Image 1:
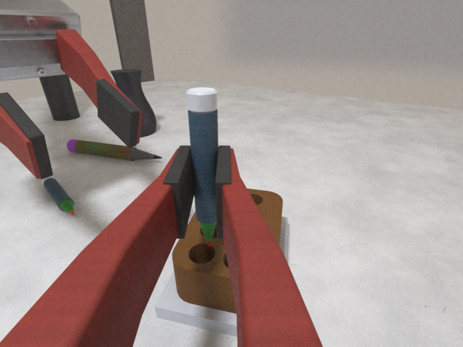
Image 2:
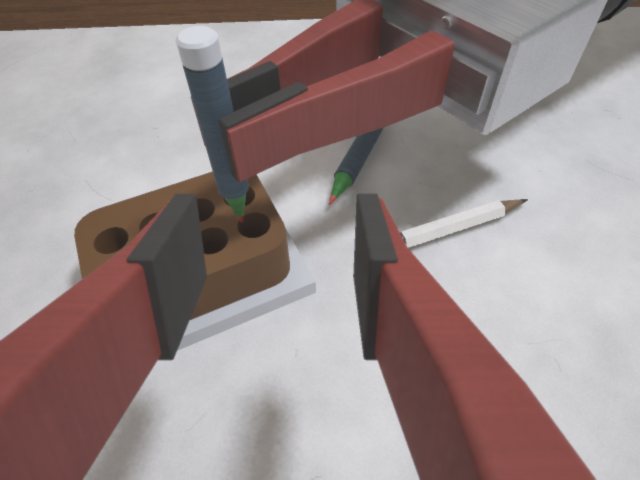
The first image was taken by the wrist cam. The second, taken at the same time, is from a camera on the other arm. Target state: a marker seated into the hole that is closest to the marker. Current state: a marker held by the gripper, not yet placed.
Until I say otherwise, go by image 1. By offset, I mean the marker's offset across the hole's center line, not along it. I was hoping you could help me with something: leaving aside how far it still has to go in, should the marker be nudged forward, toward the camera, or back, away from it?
forward
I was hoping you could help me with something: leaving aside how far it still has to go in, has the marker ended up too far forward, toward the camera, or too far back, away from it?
back
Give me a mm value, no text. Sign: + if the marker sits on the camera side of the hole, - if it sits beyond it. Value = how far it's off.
-3.2
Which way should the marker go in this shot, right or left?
It should go left.
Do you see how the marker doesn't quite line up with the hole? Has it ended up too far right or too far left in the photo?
It's ended up too far right.
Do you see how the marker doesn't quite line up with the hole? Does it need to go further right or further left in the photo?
It needs to go further left.
